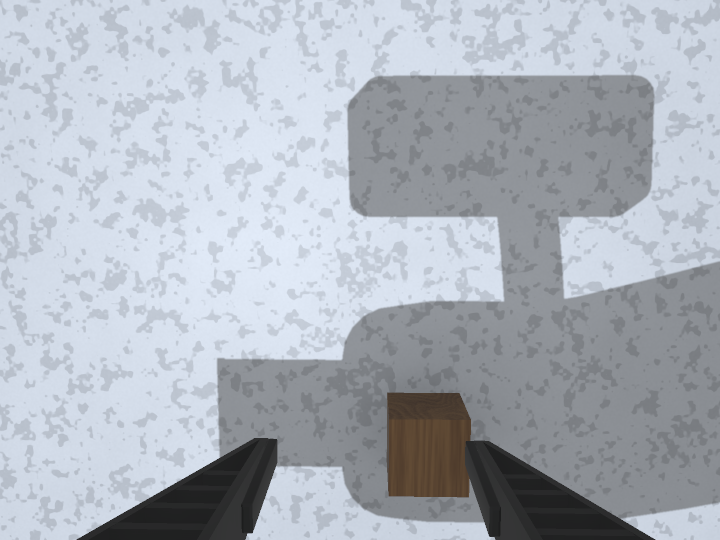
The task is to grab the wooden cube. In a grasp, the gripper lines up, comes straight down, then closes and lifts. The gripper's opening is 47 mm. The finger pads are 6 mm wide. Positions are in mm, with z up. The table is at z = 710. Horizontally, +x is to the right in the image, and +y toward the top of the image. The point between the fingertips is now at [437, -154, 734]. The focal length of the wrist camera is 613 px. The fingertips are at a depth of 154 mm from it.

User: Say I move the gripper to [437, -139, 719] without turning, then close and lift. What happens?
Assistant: The fingers miss it, and close on air.

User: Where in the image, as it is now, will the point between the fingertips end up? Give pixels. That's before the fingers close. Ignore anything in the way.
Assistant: [370, 375]

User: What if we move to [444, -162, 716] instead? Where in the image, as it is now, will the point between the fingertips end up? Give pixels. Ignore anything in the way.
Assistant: [394, 449]
